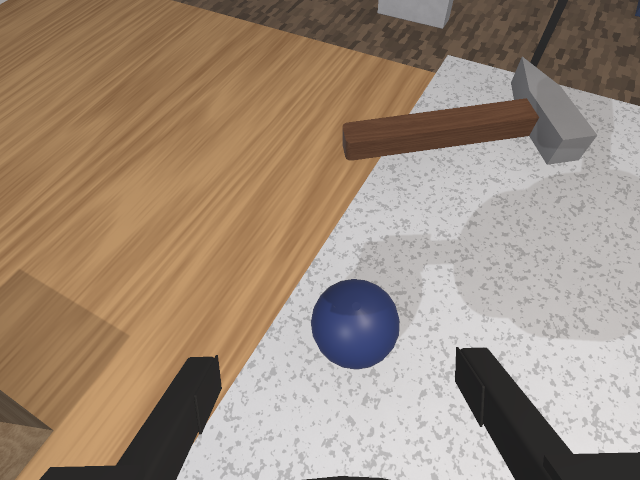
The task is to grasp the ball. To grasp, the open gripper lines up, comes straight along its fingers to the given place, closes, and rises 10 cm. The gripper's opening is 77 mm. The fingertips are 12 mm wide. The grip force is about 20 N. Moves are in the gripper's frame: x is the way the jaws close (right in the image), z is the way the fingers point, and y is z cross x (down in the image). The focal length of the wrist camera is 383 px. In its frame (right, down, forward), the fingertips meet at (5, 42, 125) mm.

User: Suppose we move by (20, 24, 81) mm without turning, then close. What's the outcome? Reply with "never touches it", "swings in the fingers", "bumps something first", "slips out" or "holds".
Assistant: holds

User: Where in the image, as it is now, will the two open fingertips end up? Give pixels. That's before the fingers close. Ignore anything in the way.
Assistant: (300, 327) and (442, 322)
